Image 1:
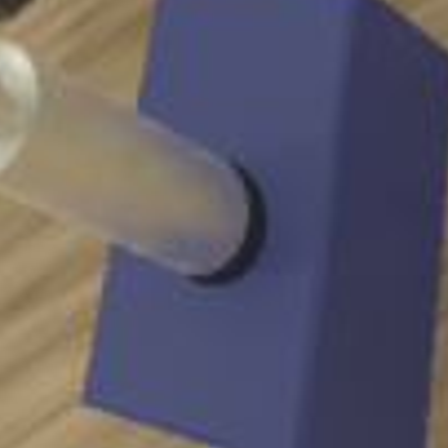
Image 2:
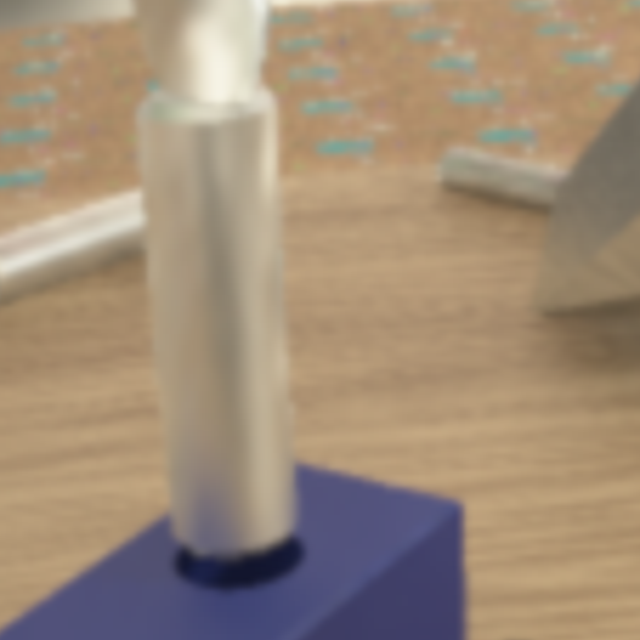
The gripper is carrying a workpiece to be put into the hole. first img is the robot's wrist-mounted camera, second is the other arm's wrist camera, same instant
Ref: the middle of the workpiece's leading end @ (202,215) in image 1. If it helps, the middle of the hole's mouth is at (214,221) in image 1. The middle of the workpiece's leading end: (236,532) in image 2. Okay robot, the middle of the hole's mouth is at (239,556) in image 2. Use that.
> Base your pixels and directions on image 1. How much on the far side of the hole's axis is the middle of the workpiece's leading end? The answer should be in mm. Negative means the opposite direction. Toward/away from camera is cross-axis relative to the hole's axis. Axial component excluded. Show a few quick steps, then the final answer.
Image 1: leading end at (202,215), hole at (214,221)
Image 2: leading end at (236,532), hole at (239,556)
Let g be the gap along the axis, d the offset away from image 1's camera, and s the offset downward in image 1
s ≈ 0.0 mm
In image 1 it looks 1.1 mm out along the axis: 0.51 g + 0.86 d = 1.1
In image 2 it looks 1.9 mm out along the axis: 0.88 g - 0.37 d + 0.3 s = 1.9
Solving: g = 2.2 mm, d = 0.0 mm
Answer: 0.0
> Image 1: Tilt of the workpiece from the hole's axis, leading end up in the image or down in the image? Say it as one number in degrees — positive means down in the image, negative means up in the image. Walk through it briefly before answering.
Leading end at (202,215)
20 mm back along its center line: (84,156)
If it were straight, that would be at (84,156)
The difference has a component of 0.2 px up in the image
At about 13.1 px/mm, that's 0.2 / 13.1 = 0.0 mm
Its back end leans asin(0.0 / 20) = 0° that way
Answer: 0
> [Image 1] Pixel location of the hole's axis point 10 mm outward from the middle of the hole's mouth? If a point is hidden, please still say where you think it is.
(158,193)
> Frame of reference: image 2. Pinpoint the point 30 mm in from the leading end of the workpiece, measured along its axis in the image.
(208,163)
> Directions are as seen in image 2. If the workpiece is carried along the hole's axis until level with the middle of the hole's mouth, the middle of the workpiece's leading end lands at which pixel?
(238,557)
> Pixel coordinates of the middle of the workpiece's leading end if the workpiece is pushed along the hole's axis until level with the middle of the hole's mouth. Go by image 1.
(214,220)
